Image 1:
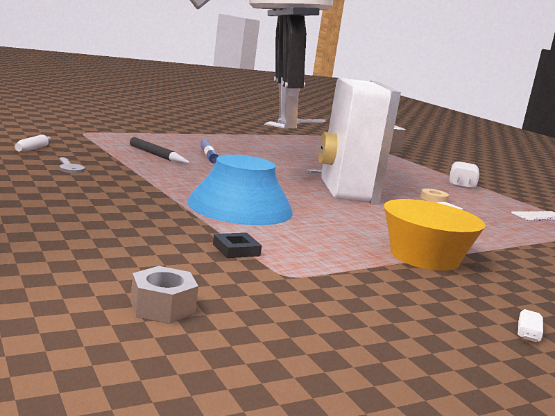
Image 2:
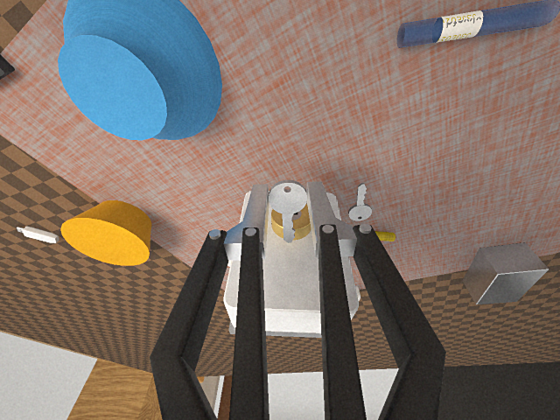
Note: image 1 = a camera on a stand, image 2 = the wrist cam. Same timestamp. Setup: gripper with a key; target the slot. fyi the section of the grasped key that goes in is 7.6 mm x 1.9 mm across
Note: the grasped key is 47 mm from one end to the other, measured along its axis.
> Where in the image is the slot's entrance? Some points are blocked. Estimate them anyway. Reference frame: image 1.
(321, 147)
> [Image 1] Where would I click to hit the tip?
(325, 120)
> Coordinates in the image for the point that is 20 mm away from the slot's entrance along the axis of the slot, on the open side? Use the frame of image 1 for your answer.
(302, 145)
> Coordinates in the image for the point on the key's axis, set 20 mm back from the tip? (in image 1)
(305, 120)
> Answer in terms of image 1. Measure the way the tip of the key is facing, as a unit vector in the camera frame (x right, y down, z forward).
[0.98, -0.03, 0.17]
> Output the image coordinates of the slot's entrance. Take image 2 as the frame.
(292, 213)
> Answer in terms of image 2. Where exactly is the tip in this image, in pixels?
(289, 241)
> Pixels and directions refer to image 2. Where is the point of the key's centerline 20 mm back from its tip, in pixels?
(288, 219)
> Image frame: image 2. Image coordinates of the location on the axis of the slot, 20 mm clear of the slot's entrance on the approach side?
(293, 193)
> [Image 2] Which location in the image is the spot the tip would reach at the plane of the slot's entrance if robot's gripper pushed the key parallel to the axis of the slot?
(289, 243)
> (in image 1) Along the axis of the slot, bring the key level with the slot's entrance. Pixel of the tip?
(326, 120)
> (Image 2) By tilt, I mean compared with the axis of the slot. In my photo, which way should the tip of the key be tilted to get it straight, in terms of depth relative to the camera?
Away from the camera
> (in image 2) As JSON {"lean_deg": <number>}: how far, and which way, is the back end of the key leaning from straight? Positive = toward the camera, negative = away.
{"lean_deg": -6}
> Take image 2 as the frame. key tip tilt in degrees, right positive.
4
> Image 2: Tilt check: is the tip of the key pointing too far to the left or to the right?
right
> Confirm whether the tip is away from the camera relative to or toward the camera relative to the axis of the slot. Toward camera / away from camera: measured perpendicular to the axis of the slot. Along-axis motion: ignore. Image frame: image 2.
Toward
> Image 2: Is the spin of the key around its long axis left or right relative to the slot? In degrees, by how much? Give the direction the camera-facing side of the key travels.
Hard to tell from this view: probably between 8 degrees left and 24 degrees right. A closer look or another angle would help.
